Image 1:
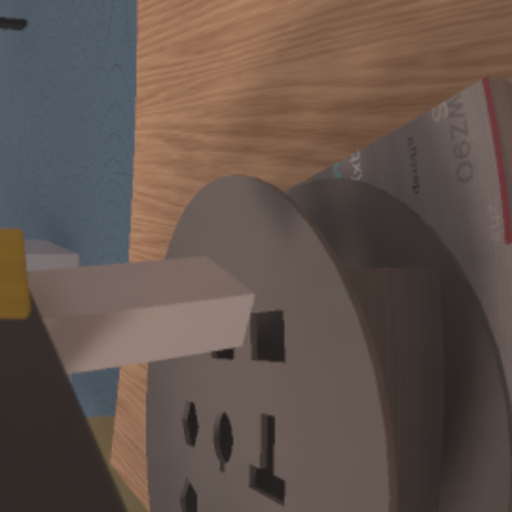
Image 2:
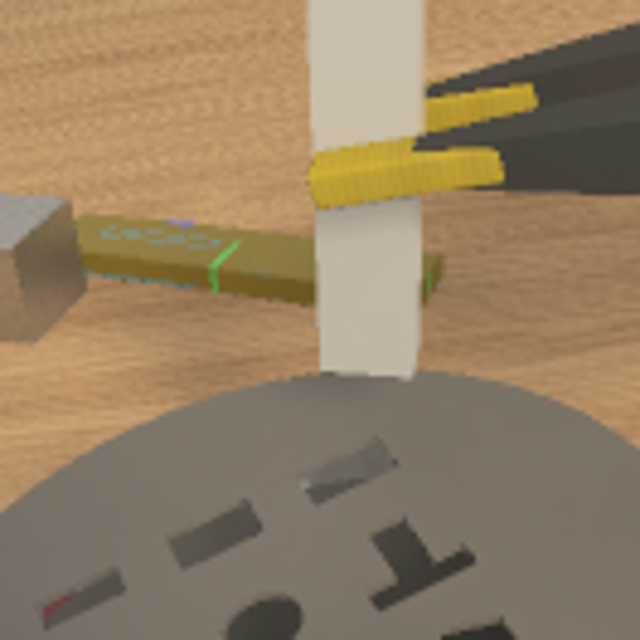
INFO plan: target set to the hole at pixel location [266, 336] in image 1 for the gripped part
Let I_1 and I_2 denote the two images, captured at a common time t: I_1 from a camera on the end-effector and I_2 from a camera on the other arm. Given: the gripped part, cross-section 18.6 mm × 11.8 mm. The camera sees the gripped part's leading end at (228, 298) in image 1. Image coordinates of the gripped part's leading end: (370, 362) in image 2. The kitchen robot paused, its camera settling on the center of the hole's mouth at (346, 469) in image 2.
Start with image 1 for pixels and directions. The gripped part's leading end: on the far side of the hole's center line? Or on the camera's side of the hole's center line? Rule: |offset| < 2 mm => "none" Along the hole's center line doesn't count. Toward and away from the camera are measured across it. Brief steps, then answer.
Image 1: tip at (228, 298), hole at (266, 336)
Image 2: tip at (370, 362), hole at (346, 469)
Let g be the gap along the axis, d the offset away from image 1's camera, and s the offset downward in image 1
s ≈ -8.9 mm
In image 1 it looks 7.8 mm out along the axis: 0.9 g + 0.44 d + 0.02 s = 7.8
In image 2 it looks 11.5 mm across the axis (right is positive): -0.98 d + 0.18 s = 11.5
Solving: g = 15.4 mm, d = -13.4 mm
Answer: Camera's side
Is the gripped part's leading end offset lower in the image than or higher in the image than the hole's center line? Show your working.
Tip at (228, 298), hole at (266, 336)
Gap along the axis ≈ 15.4 mm
Pushed straight in, it lands at (291, 295)
Its miss has a component of 38.9 px up in the image
Scale that way ≈ 4.37 px/mm
Offset = 38.9 / 4.37 = 8.9 mm
Answer: Higher
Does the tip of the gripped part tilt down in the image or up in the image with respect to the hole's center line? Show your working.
Tip at (228, 298)
30 mm back along its center line: (99, 314)
If it were straight, that would be at (90, 303)
The difference has a component of 12.5 px down in the image
At about 5.1 px/mm, that's 12.5 / 5.1 = 2.5 mm
Its tail end leans asin(2.5 / 30) = 5° that way, so its tip points up in the image
Answer: Up
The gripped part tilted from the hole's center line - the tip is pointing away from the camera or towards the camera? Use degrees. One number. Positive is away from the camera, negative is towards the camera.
12
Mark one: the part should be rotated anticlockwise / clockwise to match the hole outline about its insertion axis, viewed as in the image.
anticlockwise
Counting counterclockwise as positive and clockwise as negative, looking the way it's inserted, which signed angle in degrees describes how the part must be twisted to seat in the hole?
32°
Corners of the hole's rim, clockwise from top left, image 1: (249, 313), (283, 309), (285, 362), (251, 360)
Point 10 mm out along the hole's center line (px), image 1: (229, 338)
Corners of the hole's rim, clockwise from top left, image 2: (294, 473), (375, 434), (399, 465), (315, 506)
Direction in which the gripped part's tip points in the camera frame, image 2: [0.03, 0.75, 0.66]
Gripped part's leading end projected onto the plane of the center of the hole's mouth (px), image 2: (387, 420)
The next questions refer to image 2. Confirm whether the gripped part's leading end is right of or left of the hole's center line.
Right
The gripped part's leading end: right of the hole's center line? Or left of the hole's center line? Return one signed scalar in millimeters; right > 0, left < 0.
11.2
